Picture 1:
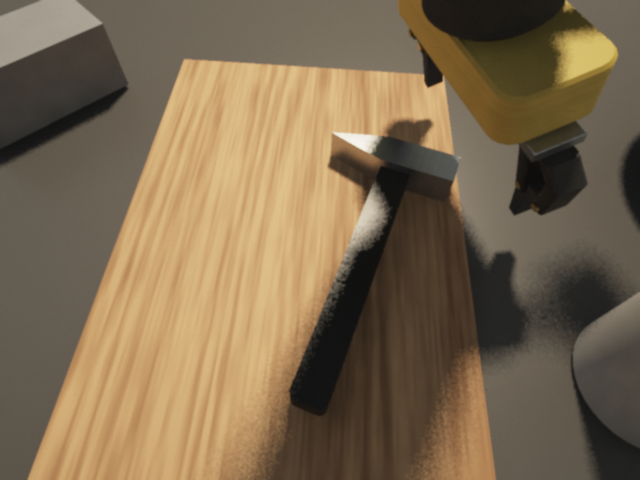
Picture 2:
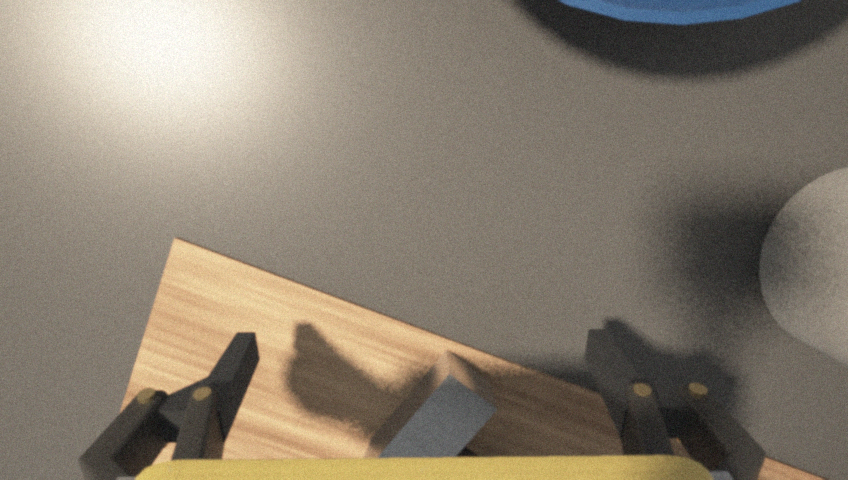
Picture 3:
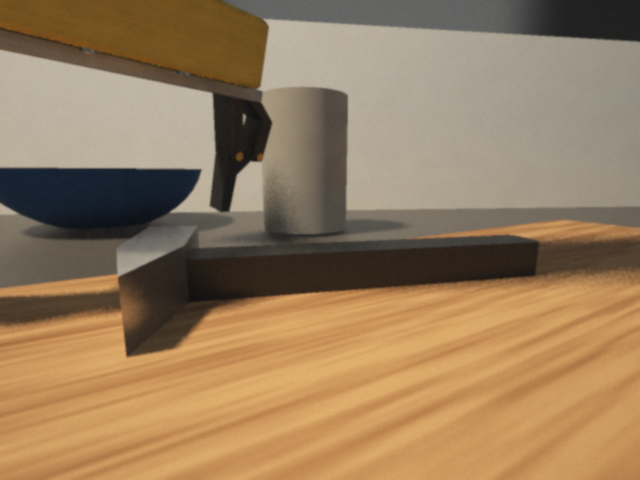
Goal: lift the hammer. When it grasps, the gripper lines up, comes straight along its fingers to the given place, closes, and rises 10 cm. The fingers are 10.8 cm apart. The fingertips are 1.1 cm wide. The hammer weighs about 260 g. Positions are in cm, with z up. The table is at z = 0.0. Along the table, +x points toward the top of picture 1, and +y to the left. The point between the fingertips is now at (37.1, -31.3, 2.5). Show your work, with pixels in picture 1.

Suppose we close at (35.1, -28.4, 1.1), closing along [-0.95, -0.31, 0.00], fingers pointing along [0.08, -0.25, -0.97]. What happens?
Open fingertips: (393, 119) and (466, 245)
Their height above the table: 1.1 cm
Way in: clear.
The fingers overlap it by 1.2 cm from their tips.
Width at the pads: 3.8 cm
Once gripped, the pads press on it head-on.
Weight: about 260 g
Center of mass: (398, 175)
The pads can hold that.
Answer: It's held firmly, and lifts cleanly.
